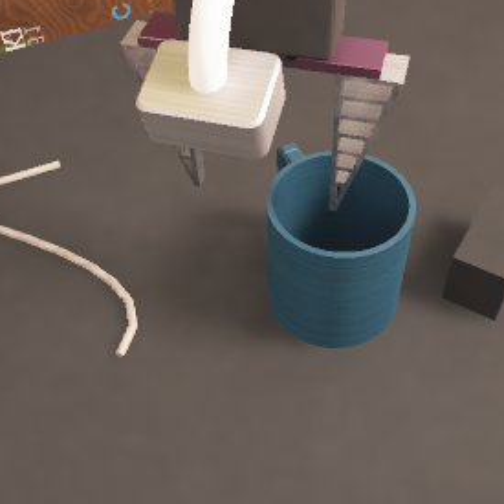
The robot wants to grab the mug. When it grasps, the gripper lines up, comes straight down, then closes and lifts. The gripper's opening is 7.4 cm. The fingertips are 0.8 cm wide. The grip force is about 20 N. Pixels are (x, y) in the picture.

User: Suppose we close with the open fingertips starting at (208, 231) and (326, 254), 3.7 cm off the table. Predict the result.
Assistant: It's held firmly, and lifts cleanly.
